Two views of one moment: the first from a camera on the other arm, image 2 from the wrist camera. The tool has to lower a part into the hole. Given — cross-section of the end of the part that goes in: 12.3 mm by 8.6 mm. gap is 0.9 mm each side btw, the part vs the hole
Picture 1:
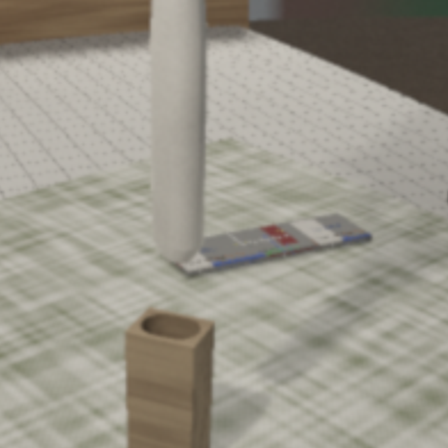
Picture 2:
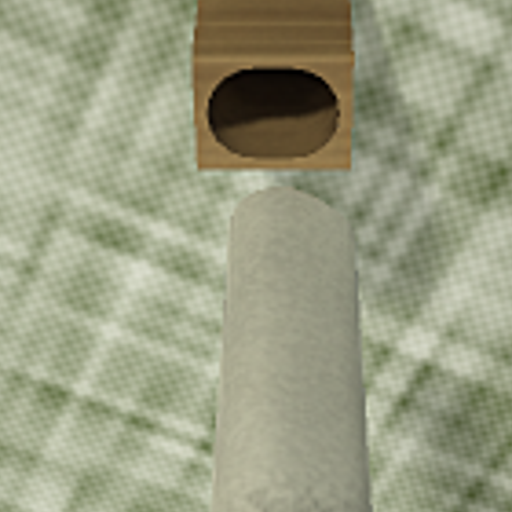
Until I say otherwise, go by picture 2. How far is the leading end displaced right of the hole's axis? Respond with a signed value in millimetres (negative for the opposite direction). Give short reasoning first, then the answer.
Leading end at (292, 213), hole at (273, 114)
Gap along the axis ≈ 18.5 mm
Pushed straight in, it lands at (292, 123)
Its miss has a component of 19.3 px right
Scale that way ≈ 9.43 px/mm
Offset = 19.3 / 9.43 = 2.0 mm
Answer: 2.0

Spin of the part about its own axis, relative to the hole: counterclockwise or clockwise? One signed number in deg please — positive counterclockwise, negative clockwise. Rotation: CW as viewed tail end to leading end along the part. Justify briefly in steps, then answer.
Across its leading end, its midline runs from (257, 199) to (326, 228)
Matched to the hole, that would run from (254, 213) to (330, 213)
So it's rolled about 26° clockwise
Answer: -26

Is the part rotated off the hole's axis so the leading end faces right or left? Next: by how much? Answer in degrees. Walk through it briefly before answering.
Leading end at (292, 213)
30 mm back along its center line: (292, 407)
If it were straight, that would be at (292, 407)
The difference has a component of 0.0 px left
At about 12.39 px/mm, that's 0.0 / 12.39 = 0.0 mm
Its tail end leans asin(0.0 / 30) = 0° that way
Answer: 0 degrees
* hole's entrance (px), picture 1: (170, 326)
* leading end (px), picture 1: (177, 256)
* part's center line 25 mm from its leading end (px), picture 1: (178, 146)
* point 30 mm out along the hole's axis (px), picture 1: (171, 203)
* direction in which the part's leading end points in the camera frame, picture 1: [0.02, 0.85, 0.53]
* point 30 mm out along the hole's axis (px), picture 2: (269, 270)
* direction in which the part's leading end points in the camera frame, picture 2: [0.00, -0.66, 0.75]
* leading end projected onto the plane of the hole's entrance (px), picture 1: (176, 330)

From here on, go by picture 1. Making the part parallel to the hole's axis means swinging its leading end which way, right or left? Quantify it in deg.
0 degrees
